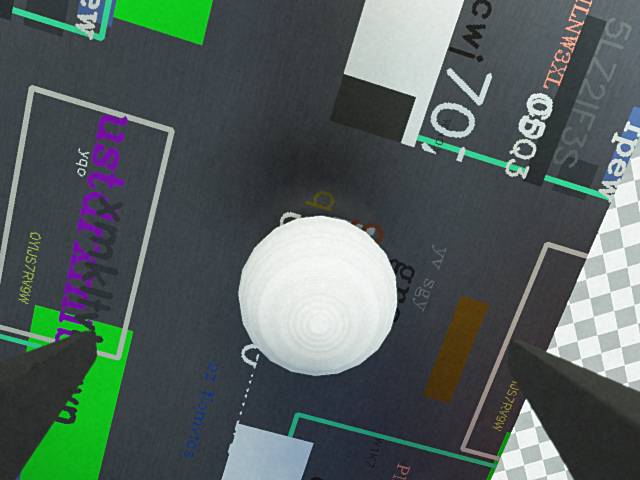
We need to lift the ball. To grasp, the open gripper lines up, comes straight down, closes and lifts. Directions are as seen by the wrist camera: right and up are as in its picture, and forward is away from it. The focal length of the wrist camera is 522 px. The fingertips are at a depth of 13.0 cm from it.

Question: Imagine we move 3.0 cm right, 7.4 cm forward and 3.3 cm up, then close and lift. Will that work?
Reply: No.

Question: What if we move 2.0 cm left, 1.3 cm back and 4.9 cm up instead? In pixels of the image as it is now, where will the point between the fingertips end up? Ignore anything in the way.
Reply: (214, 142)

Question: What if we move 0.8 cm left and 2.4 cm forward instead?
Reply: (281, 331)

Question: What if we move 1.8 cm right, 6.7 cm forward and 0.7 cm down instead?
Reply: (357, 329)

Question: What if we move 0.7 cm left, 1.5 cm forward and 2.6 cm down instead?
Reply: (281, 431)

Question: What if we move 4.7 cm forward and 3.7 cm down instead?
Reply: (308, 429)

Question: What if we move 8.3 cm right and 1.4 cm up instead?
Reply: (638, 293)

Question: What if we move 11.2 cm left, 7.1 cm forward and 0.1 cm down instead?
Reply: (18, 312)
